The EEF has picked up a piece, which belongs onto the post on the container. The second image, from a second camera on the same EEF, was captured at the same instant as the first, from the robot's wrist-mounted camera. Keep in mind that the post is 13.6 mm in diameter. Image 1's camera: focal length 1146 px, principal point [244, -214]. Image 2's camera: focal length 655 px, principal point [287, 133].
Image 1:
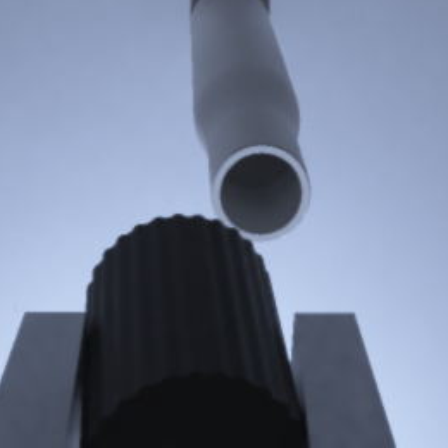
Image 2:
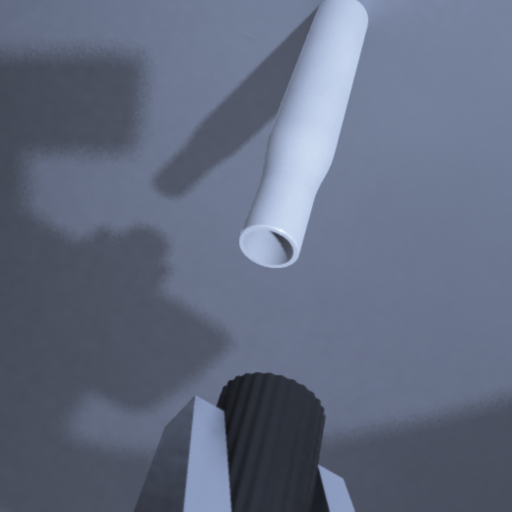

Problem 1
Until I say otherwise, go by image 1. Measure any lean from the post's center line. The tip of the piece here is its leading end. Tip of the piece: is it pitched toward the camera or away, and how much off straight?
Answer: Toward, 8°
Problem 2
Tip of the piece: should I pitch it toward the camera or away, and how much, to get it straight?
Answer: Away, 8°
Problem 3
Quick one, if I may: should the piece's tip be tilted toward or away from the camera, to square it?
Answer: Away
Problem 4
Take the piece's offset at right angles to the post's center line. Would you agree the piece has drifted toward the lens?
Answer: Yes
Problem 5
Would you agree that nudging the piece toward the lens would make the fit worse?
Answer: Yes
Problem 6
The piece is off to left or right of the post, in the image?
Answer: Left
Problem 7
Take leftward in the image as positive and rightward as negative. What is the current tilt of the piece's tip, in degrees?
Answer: 3°
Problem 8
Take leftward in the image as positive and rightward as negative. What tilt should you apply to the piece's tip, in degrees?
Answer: -3°
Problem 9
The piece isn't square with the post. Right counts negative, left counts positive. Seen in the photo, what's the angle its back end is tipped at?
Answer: -3°
